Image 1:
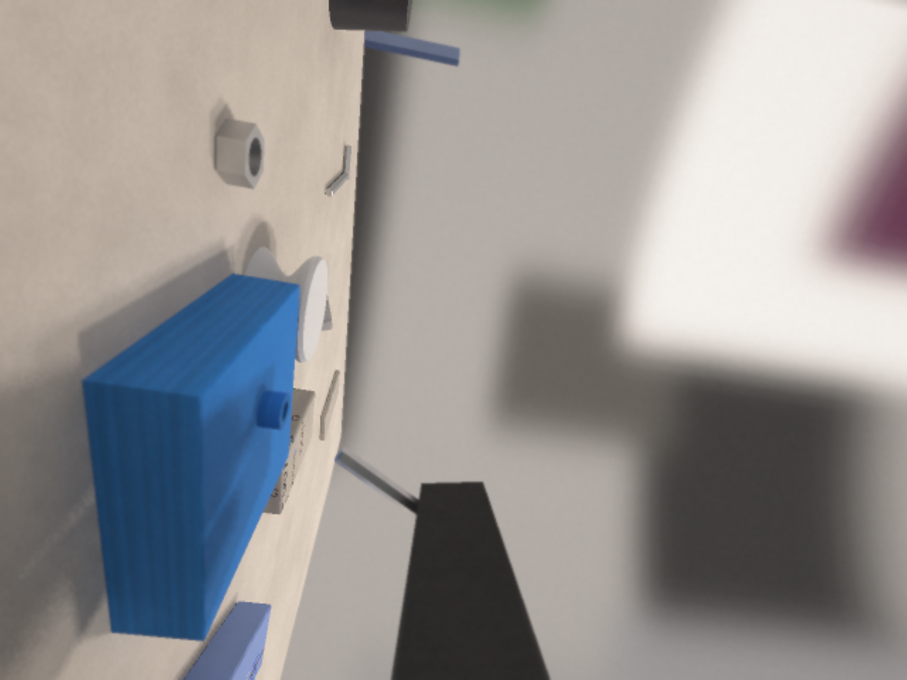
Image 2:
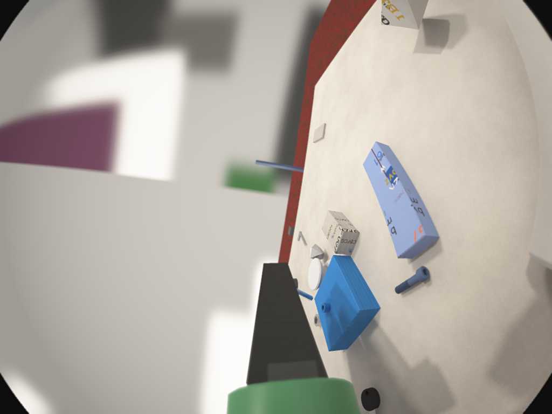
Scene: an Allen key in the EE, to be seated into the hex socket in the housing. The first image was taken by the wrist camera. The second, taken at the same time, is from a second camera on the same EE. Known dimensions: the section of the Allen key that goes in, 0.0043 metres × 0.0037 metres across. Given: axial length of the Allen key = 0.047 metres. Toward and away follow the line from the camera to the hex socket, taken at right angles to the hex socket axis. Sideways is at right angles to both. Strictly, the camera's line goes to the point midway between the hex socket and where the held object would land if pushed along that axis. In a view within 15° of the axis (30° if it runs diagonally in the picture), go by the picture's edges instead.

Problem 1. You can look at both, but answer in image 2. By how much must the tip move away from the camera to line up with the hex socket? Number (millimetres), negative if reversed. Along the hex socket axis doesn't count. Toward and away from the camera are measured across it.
7.5
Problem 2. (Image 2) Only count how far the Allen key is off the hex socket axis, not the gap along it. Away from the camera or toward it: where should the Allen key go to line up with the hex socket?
Away from it
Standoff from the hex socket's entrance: 13.4 mm
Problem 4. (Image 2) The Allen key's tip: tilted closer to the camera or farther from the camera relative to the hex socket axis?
Farther
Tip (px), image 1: x=338, y=453
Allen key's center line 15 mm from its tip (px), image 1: x=386, y=487
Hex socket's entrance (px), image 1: x=285, y=411
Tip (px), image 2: x=311, y=298
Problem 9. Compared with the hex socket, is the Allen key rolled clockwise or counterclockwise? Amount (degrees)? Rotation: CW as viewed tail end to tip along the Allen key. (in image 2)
Hard to tell from this view: probably between 19° clockwise and 28° counterclockwise. I'd look again from closer, or from another side.
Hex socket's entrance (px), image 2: x=322, y=307
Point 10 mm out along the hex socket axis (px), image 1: x=327, y=417
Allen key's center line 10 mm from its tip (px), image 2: x=303, y=294
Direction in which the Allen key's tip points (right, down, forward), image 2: [0.74, 0.57, 0.36]
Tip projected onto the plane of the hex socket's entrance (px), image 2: x=326, y=298
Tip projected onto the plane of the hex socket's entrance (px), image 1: x=283, y=446
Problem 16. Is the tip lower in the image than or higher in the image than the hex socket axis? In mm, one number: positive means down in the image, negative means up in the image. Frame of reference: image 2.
-7.6
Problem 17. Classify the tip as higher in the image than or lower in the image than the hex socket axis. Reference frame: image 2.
Higher
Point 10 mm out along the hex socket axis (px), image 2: x=311, y=307
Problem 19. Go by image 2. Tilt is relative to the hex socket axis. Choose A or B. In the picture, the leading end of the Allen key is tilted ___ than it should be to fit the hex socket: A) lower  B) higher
A
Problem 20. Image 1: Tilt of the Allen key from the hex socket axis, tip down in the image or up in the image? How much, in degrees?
27° up
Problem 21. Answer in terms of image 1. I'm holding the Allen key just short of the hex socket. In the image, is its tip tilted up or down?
Up
